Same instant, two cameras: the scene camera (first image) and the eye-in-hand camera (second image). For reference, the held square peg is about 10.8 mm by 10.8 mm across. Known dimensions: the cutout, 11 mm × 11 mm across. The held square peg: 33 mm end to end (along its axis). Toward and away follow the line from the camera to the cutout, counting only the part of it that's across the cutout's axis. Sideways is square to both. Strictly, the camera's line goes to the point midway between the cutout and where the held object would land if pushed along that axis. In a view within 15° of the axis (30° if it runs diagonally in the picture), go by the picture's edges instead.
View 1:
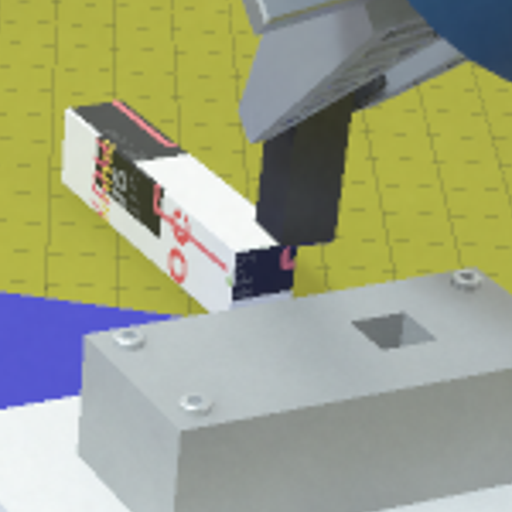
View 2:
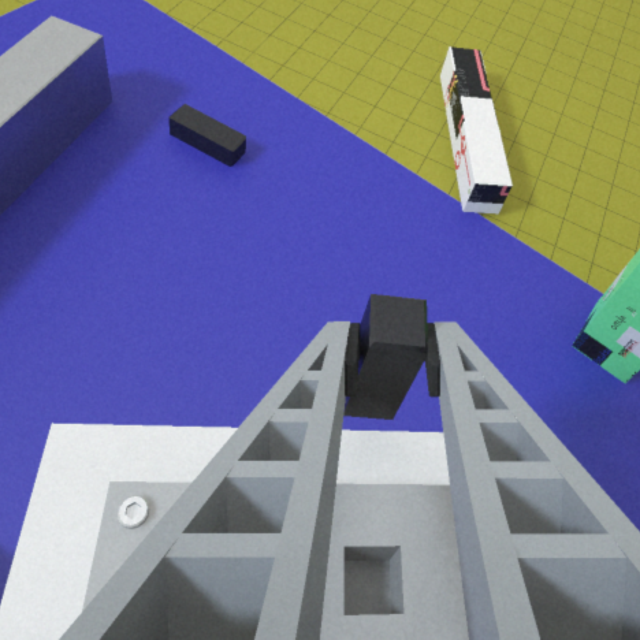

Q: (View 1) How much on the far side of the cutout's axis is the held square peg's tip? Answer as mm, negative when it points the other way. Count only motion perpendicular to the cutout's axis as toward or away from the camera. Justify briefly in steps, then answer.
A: View 1: tip at (294, 235), cutout at (393, 330)
View 2: tip at (367, 394), cutout at (373, 579)
Let g be the gap along the axis, d the offset away from view 1's camera, and s the offset to the right in view 1
s ≈ -19.1 mm
In view 1 it looks 14.8 mm out along the axis: 0.9 g + 0.44 d + 0.01 s = 14.8
In view 2 it looks 24.0 mm out along the axis: 0.25 g + 0.95 d + 0.18 s = 24.0
Solving: g = 2.9 mm, d = 28.1 mm
Final answer: 28.1
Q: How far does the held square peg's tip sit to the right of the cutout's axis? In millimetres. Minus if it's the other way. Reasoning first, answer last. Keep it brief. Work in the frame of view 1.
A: Tip at (294, 235), cutout at (393, 330)
Gap along the axis ≈ 2.8 mm
Pushed straight in, it lands at (292, 249)
Its miss has a component of 109.9 px left
Scale that way ≈ 5.75 px/mm
Offset = 109.9 / 5.75 = 19.1 mm
Final answer: -19.1
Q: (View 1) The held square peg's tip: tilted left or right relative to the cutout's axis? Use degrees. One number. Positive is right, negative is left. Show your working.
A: Tip at (294, 235)
20 mm back along its center line: (307, 130)
If it were straight, that would be at (305, 130)
The difference has a component of 1.6 px right
At about 5.74 px/mm, that's 1.6 / 5.74 = 0.3 mm
Its tail end leans asin(0.3 / 20) = 1° that way, so its tip points left
Final answer: -1
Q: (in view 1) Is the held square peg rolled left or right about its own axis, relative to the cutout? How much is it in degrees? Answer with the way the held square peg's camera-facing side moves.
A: 3 deg left
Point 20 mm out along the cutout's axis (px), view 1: (407, 223)
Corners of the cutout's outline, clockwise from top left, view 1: (349, 322), (404, 312), (438, 340), (382, 350)
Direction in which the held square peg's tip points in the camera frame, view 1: [-0.06, 0.83, 0.56]
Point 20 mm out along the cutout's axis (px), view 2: (393, 553)
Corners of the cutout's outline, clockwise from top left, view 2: (344, 546), (400, 545), (404, 614), (344, 615)
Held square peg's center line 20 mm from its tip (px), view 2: (385, 353)
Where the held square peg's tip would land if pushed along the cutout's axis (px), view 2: (365, 399)
